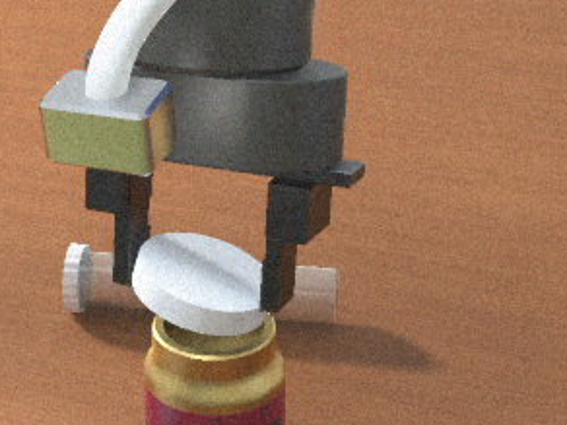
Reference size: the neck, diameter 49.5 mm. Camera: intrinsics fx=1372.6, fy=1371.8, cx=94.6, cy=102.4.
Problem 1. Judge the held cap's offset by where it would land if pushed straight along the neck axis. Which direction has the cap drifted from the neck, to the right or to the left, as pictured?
It has drifted to the left.
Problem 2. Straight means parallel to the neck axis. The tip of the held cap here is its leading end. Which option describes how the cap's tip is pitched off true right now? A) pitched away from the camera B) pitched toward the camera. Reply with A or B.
A
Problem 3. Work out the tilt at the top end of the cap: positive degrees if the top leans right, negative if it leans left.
+16.0°
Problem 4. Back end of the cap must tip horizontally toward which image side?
Left
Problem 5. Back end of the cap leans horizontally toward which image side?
Right
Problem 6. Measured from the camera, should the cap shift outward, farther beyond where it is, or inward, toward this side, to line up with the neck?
Inward
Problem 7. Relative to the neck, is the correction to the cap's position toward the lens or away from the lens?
Toward the lens
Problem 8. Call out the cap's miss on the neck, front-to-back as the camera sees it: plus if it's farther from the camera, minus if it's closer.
+2.7 mm
